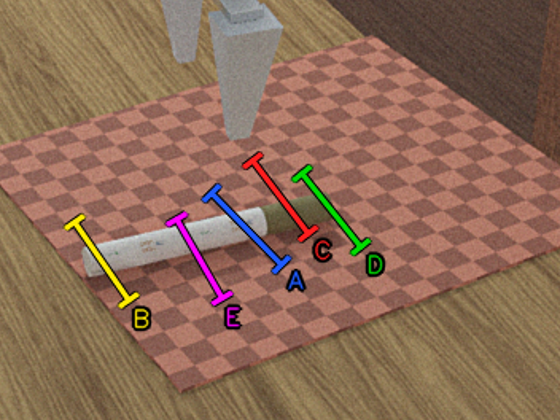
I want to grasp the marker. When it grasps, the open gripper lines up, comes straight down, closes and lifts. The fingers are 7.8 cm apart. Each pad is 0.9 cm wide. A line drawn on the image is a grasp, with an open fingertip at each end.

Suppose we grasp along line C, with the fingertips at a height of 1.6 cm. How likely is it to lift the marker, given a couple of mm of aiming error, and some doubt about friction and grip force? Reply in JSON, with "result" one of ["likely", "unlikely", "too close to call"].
{"result": "unlikely"}
